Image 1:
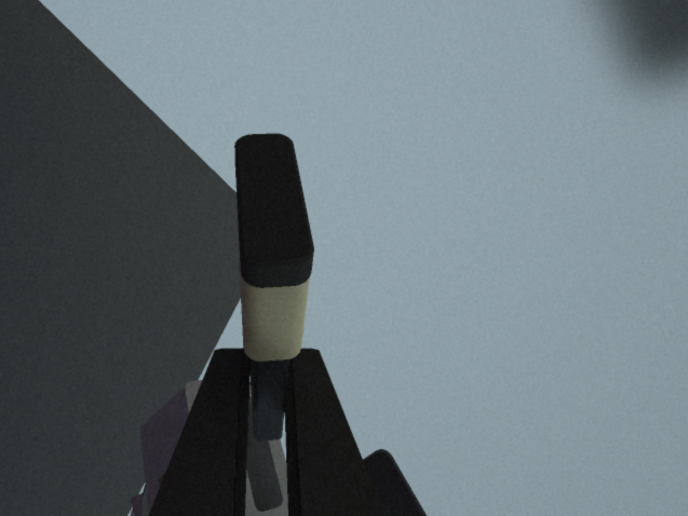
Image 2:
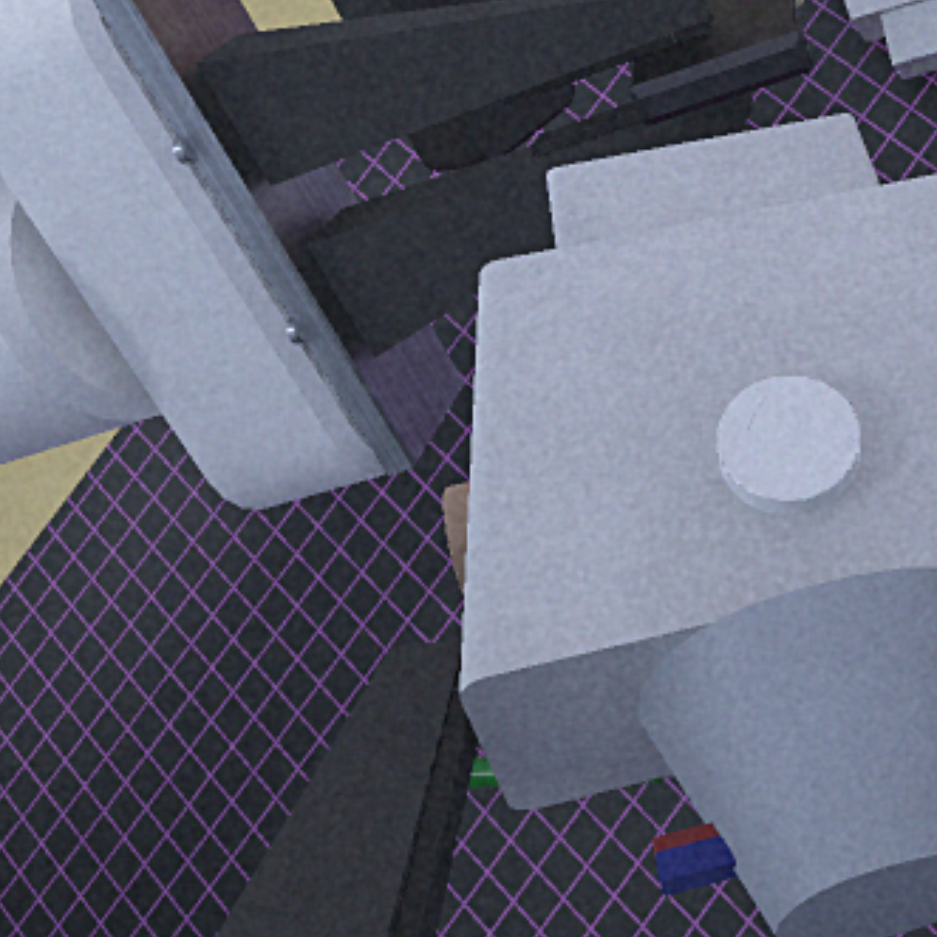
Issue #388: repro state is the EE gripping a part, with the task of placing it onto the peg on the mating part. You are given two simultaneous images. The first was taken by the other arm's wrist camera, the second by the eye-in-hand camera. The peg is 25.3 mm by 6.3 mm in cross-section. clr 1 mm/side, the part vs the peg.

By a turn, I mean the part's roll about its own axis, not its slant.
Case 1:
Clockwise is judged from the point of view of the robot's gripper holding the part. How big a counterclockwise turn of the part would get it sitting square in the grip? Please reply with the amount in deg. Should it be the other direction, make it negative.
-3

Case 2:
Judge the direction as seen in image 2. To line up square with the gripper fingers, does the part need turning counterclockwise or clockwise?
Clockwise

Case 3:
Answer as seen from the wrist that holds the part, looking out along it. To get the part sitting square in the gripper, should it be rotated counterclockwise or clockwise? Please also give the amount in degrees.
Clockwise, 3°

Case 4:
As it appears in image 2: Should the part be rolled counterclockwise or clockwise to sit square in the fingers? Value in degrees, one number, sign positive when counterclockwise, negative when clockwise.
-3
